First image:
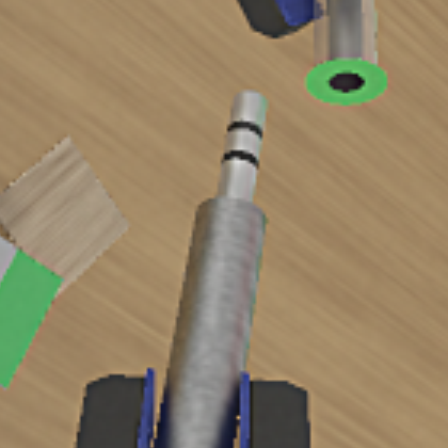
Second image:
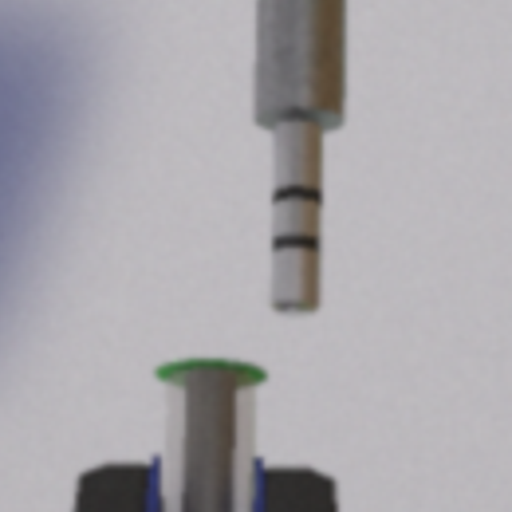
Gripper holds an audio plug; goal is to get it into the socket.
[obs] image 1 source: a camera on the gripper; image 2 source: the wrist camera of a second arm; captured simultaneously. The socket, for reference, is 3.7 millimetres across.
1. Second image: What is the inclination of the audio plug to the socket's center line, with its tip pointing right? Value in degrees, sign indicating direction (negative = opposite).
-1
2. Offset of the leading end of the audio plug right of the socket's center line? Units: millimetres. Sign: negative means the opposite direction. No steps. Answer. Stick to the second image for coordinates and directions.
5.9
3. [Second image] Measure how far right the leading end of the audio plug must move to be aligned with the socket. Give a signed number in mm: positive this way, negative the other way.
-5.9
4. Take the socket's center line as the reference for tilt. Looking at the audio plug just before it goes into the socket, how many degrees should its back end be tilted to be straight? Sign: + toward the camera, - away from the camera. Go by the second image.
-7°
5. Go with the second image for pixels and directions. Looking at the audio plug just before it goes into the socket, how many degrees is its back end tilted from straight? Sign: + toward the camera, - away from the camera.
+7°
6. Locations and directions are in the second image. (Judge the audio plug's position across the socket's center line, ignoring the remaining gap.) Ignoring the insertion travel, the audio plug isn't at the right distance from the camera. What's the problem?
It's too close to the camera.
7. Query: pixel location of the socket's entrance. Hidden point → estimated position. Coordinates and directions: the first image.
(346, 82)
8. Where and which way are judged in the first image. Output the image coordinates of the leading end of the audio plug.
(250, 97)
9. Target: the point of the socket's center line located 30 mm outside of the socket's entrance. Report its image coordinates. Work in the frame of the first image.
(352, 366)
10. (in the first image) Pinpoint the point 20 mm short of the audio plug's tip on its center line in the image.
(222, 273)
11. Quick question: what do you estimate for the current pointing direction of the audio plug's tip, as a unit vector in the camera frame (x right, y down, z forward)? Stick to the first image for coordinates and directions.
[0.13, -0.76, 0.64]
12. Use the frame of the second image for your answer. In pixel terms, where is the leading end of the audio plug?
(294, 313)
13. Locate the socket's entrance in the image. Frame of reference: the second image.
(211, 375)
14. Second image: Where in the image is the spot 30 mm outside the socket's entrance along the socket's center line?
(220, 14)
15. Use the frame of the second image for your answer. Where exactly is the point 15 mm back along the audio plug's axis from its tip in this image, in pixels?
(299, 108)
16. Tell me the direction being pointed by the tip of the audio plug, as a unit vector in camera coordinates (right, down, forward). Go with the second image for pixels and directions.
[-0.03, 0.95, -0.33]
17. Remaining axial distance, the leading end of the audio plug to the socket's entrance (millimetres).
2.4 mm
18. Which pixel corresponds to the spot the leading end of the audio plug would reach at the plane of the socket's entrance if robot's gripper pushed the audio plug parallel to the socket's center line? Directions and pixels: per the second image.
(294, 346)
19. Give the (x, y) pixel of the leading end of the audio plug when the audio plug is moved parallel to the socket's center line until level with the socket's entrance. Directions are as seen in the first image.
(251, 77)
